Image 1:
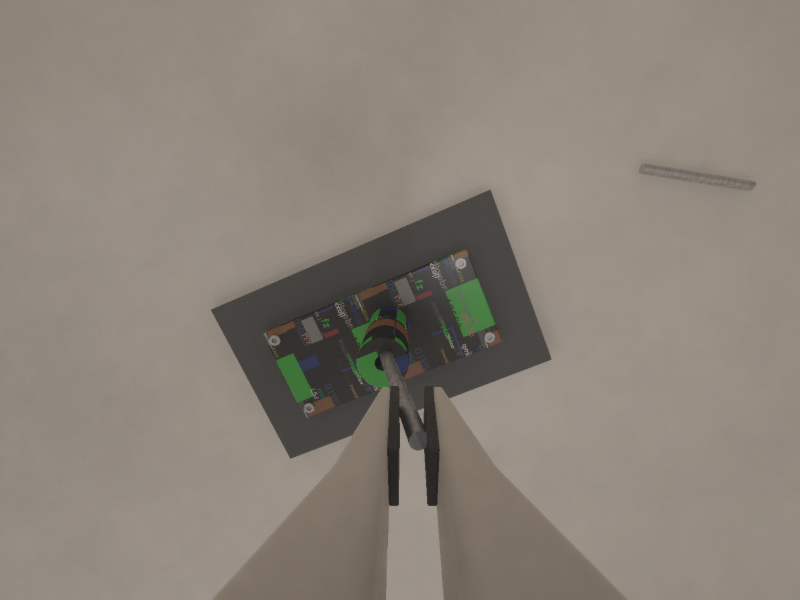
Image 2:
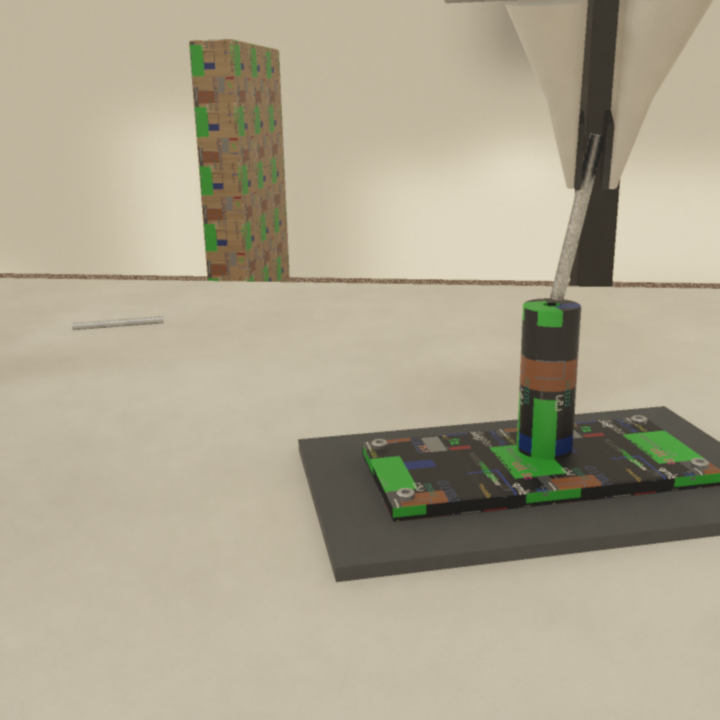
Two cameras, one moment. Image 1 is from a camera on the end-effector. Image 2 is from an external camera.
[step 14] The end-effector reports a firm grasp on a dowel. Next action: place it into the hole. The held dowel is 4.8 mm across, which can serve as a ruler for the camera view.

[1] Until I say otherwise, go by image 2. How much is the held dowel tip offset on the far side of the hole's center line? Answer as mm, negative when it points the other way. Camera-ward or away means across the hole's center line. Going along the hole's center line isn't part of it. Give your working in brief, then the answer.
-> Image 2: leading end at (556, 298), hole at (551, 304)
Image 1: leading end at (386, 357), hole at (382, 363)
Let g be the gap along the axis, d the offset away from image 2's camera, and s the offset to the right in image 2
s ≈ 1.5 mm
In image 2 it looks 2.1 mm out along the axis: 0.97 g + 0.23 d = 2.1
In image 1 it looks -2.4 mm out along the axis: 0.37 g - 0.92 d - 0.13 s = -2.4
Solving: g = 1.5 mm, d = 3.0 mm
Answer: 3.0

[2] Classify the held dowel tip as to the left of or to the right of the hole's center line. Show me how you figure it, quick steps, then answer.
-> Leading end at (556, 298), hole at (551, 304)
Gap along the axis ≈ 1.5 mm
Pushed straight in, it lands at (556, 302)
Its miss has a component of 4.4 px to the right
Scale that way ≈ 2.98 px/mm
Offset = 4.4 / 2.98 = 1.5 mm
Answer: right

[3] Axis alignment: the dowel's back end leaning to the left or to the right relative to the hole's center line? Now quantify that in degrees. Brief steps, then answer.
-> Leading end at (556, 298)
50 mm back along its center line: (593, 151)
If it were straight, that would be at (564, 149)
The difference has a component of 28.9 px to the right
At about 3.16 px/mm, that's 28.9 / 3.16 = 9.1 mm
Its back end leans asin(9.1 / 50) = 10° that way, so its leading end points to the left
Answer: 10 degrees right
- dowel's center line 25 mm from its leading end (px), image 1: (397, 385)
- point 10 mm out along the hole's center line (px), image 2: (553, 275)
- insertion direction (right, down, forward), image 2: [0.02, 0.95, 0.30]
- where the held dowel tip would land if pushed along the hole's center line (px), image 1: (386, 355)

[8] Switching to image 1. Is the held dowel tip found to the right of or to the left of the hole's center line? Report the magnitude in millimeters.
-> 1.1 mm right

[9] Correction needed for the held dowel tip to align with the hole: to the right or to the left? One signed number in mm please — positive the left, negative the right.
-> 1.1

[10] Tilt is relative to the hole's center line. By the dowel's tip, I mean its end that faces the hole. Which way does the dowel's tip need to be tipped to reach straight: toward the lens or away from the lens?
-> Toward the lens, by 2°.
